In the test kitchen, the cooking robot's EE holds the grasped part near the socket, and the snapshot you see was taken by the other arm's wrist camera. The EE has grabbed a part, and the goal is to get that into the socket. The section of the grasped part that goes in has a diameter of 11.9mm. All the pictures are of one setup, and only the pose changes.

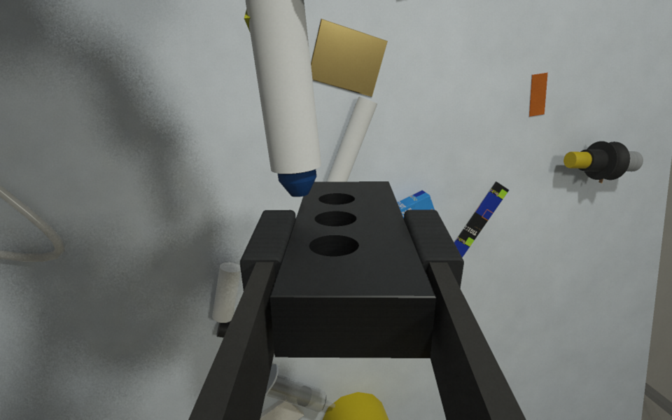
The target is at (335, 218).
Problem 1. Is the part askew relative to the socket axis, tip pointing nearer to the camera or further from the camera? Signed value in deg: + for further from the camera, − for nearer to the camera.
-1
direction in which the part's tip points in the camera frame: [0.09, 0.94, 0.33]

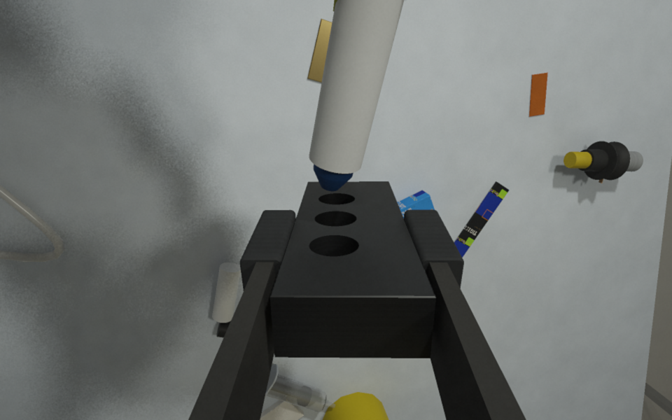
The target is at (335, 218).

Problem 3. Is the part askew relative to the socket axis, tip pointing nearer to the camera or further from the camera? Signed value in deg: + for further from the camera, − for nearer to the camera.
+13

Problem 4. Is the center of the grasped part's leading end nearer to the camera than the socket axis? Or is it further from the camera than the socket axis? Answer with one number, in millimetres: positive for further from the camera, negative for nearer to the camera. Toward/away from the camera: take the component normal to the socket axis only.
-4
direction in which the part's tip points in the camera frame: [-0.19, 0.83, 0.53]

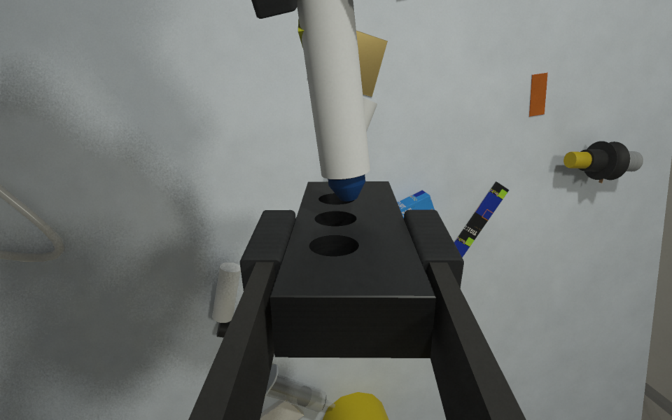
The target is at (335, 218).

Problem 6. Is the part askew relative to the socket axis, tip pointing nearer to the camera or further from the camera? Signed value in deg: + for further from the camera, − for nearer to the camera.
0

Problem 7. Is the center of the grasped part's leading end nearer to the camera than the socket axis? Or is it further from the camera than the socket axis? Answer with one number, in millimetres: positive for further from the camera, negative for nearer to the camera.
+3
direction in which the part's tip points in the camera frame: [0.13, 0.93, 0.34]

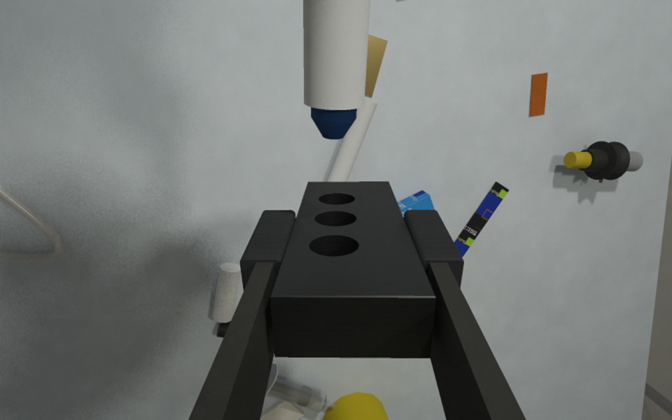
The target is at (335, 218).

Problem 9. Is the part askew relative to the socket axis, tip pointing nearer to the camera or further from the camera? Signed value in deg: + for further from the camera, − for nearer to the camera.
+7

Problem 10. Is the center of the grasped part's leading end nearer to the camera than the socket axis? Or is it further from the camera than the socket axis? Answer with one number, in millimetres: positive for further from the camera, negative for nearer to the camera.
-12
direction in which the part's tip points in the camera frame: [-0.03, 0.89, 0.45]

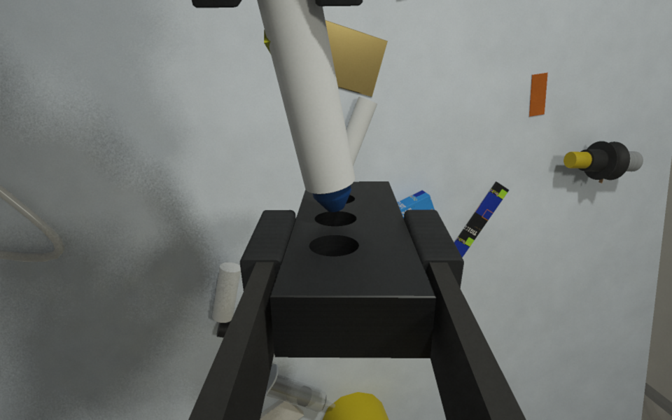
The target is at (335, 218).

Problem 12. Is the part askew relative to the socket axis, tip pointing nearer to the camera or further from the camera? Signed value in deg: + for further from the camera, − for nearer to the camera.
+7

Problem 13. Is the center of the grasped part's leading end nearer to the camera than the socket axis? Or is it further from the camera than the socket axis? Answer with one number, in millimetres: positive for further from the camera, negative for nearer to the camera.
-2
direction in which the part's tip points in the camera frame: [0.20, 0.88, 0.44]

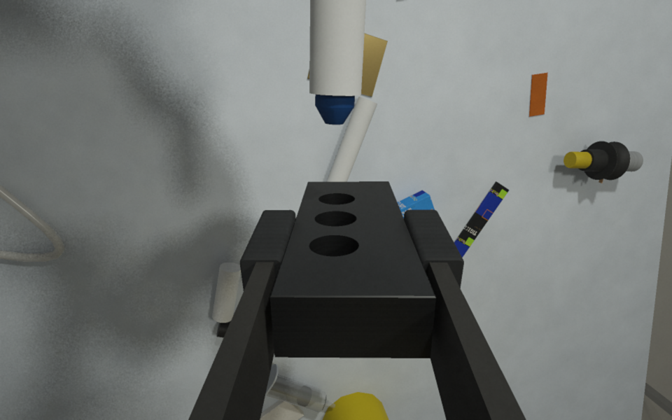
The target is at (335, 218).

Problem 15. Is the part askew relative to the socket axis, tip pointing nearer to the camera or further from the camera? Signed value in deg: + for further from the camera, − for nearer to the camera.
0

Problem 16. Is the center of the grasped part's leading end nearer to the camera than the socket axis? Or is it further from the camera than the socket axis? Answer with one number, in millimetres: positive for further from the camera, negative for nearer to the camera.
+5
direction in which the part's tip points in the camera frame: [-0.03, 0.94, 0.34]

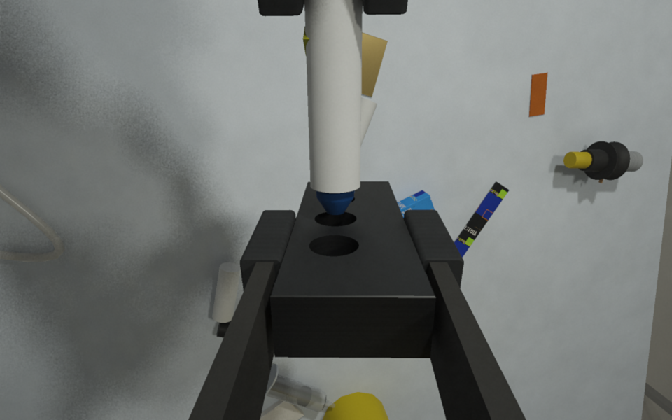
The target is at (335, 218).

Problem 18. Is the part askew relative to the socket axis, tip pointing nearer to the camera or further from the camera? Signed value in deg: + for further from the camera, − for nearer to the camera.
0

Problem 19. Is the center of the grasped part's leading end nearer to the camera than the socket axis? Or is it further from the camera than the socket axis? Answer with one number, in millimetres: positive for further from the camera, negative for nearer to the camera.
0
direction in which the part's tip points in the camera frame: [0.01, 0.94, 0.34]

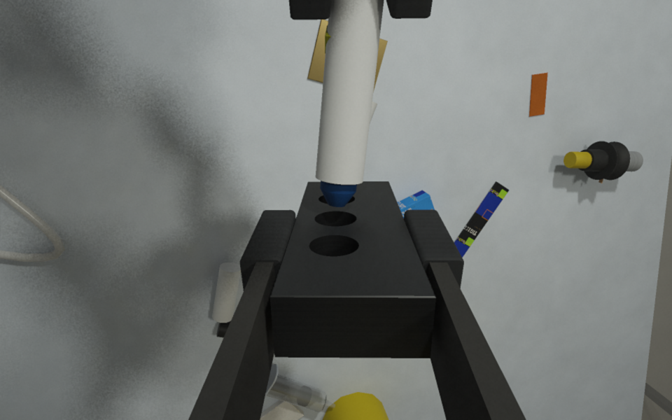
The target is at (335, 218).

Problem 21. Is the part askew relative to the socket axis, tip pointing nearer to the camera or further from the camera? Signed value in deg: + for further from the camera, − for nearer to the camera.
-3

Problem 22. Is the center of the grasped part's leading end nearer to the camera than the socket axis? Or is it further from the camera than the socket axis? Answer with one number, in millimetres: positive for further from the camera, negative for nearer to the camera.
+5
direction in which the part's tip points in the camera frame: [-0.09, 0.95, 0.28]
